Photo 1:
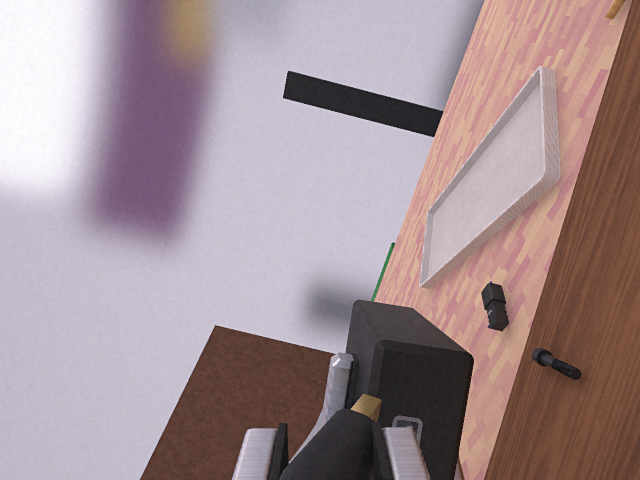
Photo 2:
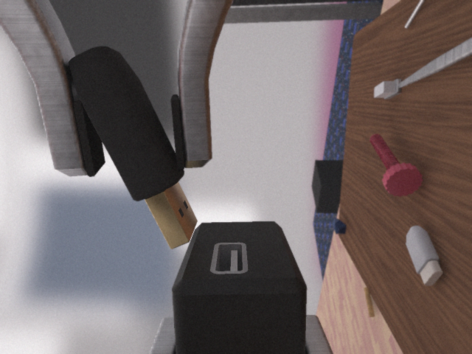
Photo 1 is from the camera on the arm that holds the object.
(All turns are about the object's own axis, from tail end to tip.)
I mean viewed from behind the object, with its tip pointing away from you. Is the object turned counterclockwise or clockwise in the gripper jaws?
clockwise
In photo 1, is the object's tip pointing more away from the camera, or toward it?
away
